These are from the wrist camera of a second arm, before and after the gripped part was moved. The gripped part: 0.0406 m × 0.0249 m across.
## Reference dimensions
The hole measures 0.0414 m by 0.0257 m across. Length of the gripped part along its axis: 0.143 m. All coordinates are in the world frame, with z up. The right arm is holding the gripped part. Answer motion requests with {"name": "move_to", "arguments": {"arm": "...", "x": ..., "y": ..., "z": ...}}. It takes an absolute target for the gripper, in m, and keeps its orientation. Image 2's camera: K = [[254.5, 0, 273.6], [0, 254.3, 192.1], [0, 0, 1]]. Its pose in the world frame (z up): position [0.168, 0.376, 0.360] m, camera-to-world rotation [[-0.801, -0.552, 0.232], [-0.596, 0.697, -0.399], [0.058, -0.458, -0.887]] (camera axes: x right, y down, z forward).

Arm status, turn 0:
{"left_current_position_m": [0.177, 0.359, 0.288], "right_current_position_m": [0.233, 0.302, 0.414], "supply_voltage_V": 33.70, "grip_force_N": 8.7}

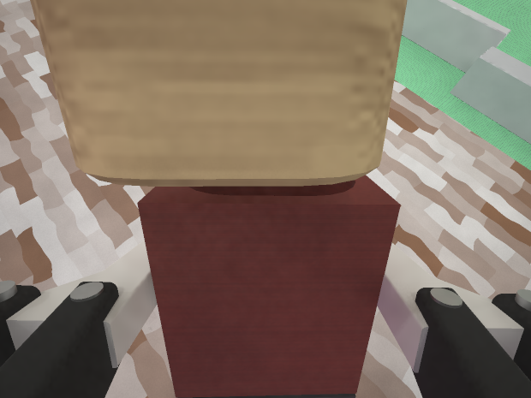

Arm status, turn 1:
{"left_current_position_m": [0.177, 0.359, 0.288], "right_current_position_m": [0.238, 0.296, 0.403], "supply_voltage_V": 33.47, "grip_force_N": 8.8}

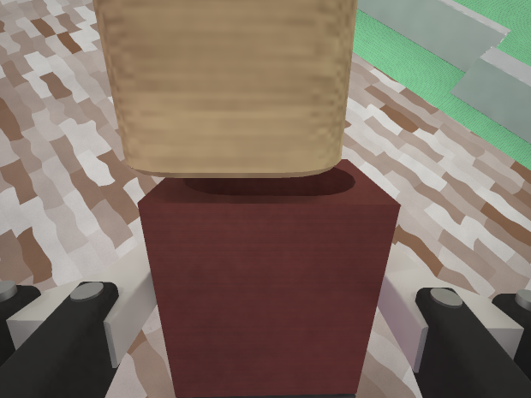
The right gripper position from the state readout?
[0.238, 0.296, 0.403]
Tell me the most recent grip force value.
8.8 N
